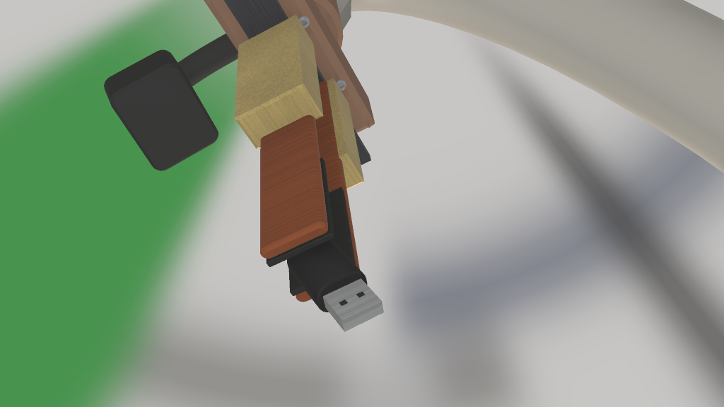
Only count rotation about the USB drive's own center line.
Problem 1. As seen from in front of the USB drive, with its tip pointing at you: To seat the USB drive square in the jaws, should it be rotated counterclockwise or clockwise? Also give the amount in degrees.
18° counterclockwise

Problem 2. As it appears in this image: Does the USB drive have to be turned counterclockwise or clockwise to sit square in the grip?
Counterclockwise

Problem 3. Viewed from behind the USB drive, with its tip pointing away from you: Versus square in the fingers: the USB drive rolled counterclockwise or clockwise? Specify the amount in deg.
18° counterclockwise
